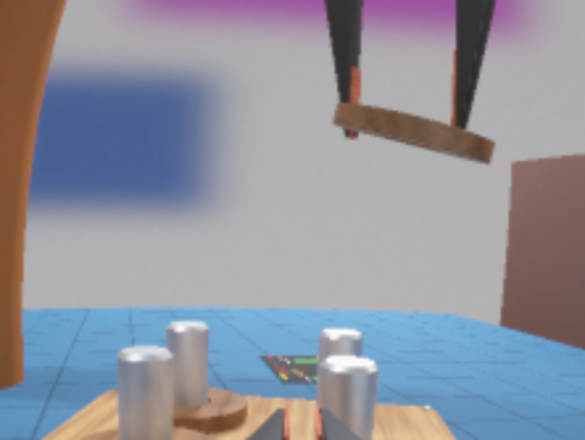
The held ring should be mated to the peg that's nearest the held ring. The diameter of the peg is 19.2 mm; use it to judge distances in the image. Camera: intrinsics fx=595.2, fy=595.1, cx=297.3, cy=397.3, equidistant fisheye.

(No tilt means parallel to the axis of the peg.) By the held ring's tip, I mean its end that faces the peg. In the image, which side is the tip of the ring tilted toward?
Left
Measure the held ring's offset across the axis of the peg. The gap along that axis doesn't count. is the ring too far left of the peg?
no
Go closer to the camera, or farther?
Closer.
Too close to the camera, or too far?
Too far.
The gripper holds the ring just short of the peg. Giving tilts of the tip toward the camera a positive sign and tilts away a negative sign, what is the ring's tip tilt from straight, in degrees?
-9°
